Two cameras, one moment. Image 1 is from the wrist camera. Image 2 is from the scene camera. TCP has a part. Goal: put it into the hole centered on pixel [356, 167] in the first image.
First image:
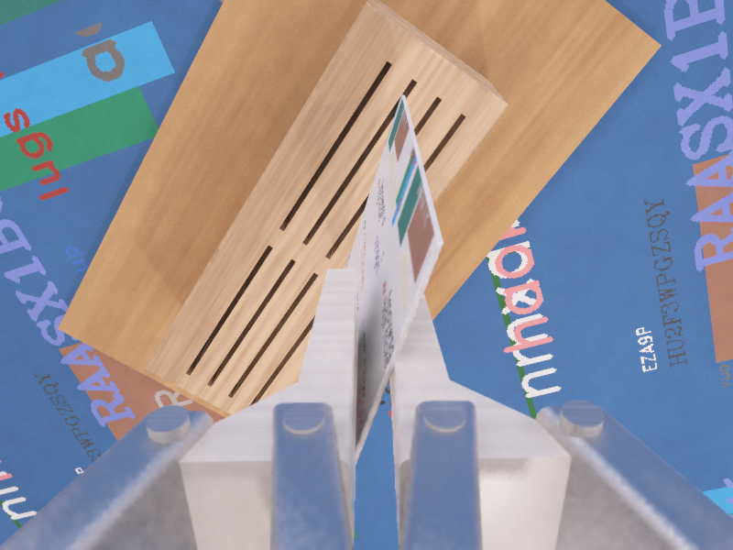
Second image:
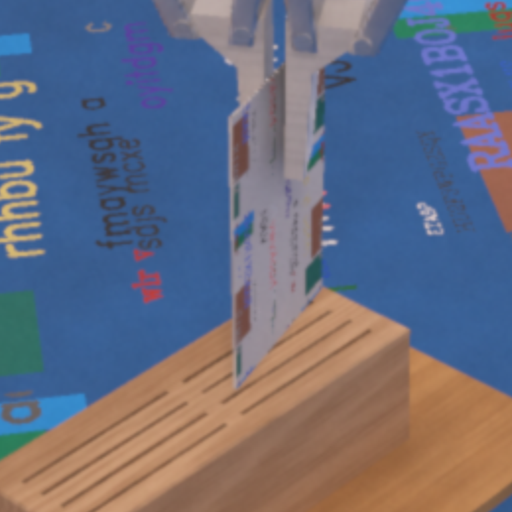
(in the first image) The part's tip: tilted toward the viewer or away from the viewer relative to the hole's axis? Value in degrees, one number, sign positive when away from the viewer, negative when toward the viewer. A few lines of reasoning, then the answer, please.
If it were straight, the part would be seen about 19° from end-on
It's seen about 20° from end-on
Its rear end leans 20 - 19 = 1° away from the viewer, so its tip points toward the viewer
Answer: -1
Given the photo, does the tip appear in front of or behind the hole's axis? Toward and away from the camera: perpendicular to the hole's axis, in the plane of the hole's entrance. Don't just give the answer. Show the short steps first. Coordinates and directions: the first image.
The first image: tip at [370, 195], hole at [356, 167]
The second image: tip at [278, 337], hole at [268, 350]
Let g be the gap along the axis, d the offset away from the first image's camera, and s the offset to the right in the first image
s ≈ 5.0 mm
In the first image it looks 6.2 mm out along the axis: 0.29 g + 0.96 d - 0.05 s = 6.2
In the second image it looks 3.5 mm out along the axis: 0.82 g - 0.53 d - 0.21 s = 3.5
Solving: g = 8.3 mm, d = 4.2 mm
Answer: Behind
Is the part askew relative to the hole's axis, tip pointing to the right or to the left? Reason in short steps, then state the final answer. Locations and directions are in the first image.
Tip at [370, 195]
50 mm back along its center line: [371, 287]
If it were straight, that would be at [359, 280]
The difference has a component of 12.9 px to the right
At about 5.26 px/mm, that's 12.9 / 5.26 = 2.5 mm
Its rear end leans asin(2.5 / 50) = 3° that way, so its tip points to the left
Answer: Left
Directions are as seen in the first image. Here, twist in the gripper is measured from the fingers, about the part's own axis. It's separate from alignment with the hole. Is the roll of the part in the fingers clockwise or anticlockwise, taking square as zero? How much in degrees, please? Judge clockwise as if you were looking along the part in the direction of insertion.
Clockwise, 18 deg
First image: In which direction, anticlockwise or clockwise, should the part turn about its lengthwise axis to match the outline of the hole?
Clockwise
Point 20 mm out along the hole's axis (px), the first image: [351, 191]
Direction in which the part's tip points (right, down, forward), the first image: [0.00, -0.46, 0.89]
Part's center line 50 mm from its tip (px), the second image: [278, 188]
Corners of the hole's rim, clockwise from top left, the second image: [202, 390], [328, 310], [331, 312], [206, 392]
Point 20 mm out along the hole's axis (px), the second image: [265, 292]
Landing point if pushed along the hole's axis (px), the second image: [279, 361]
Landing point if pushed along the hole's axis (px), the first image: [371, 185]
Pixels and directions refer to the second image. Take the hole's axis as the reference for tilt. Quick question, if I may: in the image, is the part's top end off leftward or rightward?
It is off 2° rightward.
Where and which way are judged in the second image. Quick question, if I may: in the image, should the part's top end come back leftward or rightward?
It should come back 2° leftward.
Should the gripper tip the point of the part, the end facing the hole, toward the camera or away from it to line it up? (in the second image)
Toward the camera
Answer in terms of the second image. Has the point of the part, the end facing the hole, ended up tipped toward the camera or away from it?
Away from it
